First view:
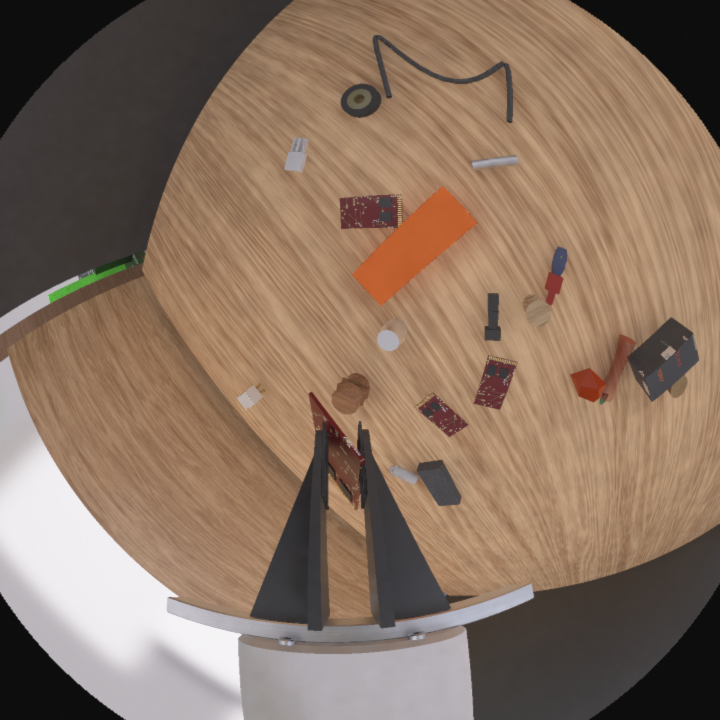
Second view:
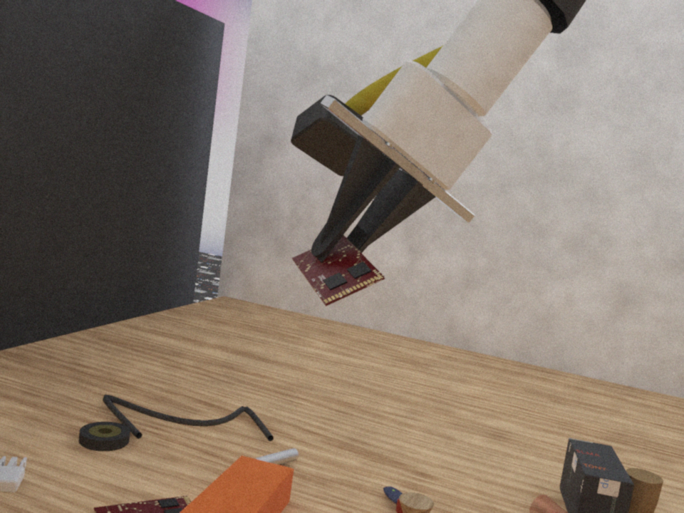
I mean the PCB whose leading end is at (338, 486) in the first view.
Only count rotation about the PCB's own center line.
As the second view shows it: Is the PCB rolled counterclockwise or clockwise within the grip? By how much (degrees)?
clockwise, 32.0°

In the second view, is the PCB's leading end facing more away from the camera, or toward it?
toward

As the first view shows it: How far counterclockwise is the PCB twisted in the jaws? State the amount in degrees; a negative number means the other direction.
+32.0
